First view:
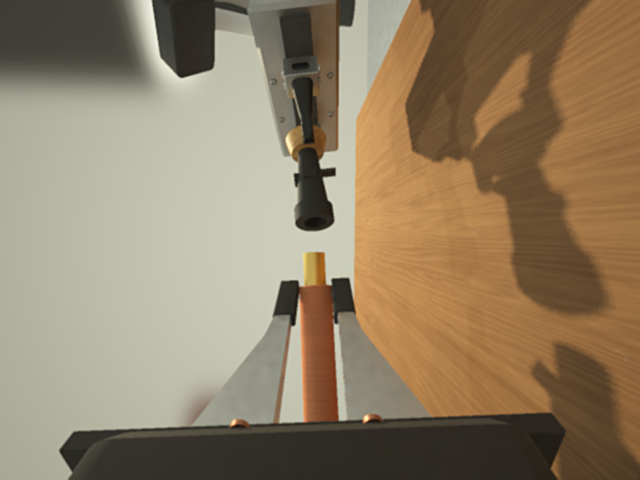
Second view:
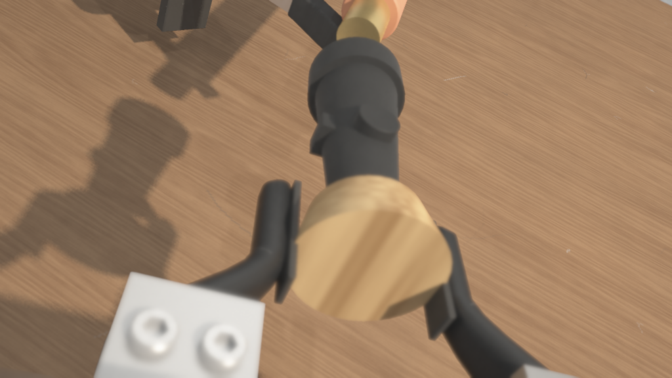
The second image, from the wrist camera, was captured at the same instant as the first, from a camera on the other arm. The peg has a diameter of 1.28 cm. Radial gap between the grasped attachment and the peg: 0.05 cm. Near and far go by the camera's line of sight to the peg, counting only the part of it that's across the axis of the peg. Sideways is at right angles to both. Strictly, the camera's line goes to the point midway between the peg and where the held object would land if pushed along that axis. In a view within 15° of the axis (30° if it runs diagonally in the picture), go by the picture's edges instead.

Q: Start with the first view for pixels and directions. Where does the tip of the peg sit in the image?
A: (313, 253)
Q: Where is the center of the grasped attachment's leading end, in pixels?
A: (315, 222)
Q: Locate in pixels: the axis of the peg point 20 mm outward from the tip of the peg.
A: (312, 220)
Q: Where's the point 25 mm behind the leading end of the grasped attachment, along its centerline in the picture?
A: (311, 188)
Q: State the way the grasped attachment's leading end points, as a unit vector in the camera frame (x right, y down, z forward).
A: [0.10, 0.90, -0.42]
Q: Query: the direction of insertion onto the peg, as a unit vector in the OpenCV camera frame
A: [0.05, 0.98, -0.20]
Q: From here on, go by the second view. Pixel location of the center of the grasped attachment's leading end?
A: (354, 79)
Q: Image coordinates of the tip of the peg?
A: (358, 38)
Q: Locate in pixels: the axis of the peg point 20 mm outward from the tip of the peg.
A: (342, 69)
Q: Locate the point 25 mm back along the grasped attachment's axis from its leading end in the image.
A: (358, 133)
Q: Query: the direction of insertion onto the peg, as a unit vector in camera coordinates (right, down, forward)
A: [0.23, -0.61, 0.76]
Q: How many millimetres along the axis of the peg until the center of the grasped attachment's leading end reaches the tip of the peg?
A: 19.6 mm
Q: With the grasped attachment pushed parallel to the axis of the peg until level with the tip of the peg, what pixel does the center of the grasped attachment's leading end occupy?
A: (368, 48)
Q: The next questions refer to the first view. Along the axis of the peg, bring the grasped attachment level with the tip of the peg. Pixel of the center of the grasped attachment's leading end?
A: (316, 254)
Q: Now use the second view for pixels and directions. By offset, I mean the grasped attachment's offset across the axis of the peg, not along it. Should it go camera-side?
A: Yes.
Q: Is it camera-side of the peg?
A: No.
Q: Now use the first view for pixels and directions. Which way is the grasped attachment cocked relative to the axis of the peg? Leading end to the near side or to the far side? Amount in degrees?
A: near side, 13.6°
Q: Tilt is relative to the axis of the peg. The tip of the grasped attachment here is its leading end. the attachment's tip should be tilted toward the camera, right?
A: no
